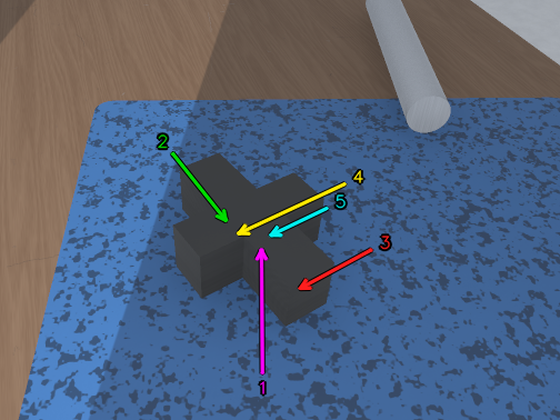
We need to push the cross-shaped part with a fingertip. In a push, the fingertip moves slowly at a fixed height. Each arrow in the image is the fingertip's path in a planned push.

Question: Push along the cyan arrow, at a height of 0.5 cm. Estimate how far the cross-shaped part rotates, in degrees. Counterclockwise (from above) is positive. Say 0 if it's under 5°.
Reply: 0
